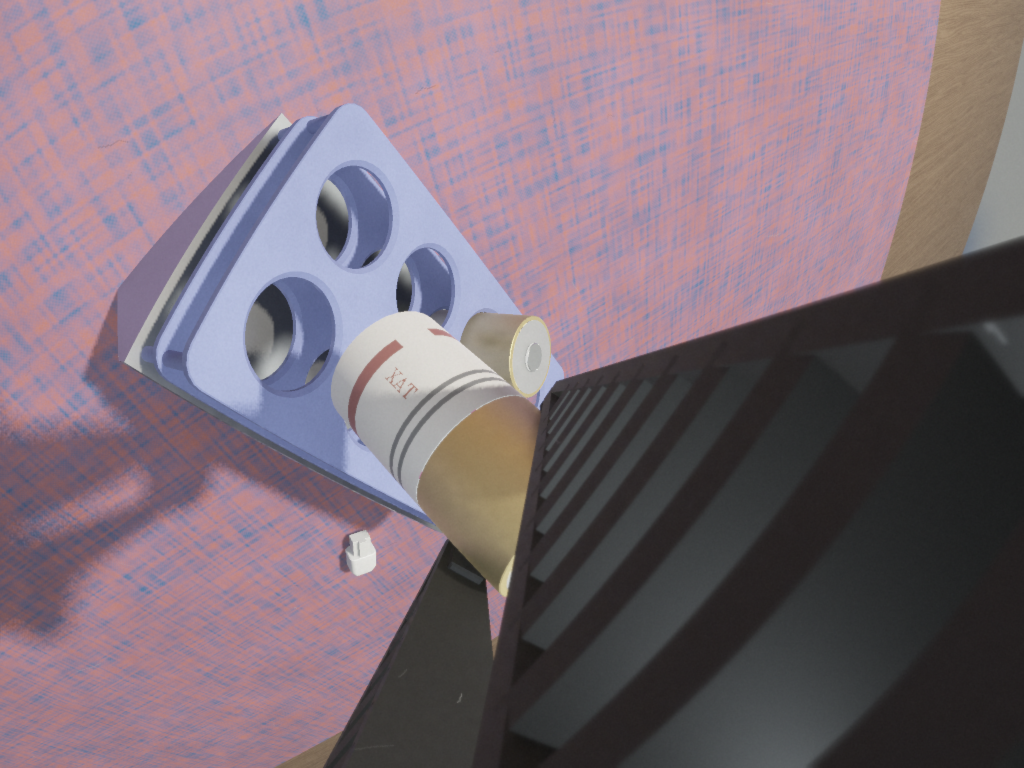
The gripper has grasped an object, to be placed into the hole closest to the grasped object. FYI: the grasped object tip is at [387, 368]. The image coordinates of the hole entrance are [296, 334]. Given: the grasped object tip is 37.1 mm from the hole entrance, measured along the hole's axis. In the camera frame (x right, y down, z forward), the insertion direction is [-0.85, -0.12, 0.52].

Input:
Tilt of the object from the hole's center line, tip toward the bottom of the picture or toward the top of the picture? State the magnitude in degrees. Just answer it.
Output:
Up, 27°

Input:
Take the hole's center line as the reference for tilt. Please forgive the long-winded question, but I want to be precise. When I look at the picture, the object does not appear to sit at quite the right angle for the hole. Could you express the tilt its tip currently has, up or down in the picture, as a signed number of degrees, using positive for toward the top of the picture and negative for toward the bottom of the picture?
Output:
+27°

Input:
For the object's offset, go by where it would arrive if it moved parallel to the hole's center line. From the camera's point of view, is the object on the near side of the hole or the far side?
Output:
The far side.

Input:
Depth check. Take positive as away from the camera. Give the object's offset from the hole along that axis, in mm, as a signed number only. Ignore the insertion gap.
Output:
+1.9

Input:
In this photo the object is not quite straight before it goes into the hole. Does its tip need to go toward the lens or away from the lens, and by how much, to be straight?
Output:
Toward the lens, 3°
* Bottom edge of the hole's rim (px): [289, 392]
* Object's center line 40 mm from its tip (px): [493, 472]
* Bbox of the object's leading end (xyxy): [330, 310, 440, 421]
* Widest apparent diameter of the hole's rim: 115 px
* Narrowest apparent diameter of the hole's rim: 90 px
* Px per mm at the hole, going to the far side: 2.7
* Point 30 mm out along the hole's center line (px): [366, 342]
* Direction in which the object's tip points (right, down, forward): [-0.67, -0.56, 0.49]
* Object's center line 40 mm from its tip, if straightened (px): [527, 389]
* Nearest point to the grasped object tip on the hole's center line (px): [385, 344]
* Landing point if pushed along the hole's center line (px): [298, 355]
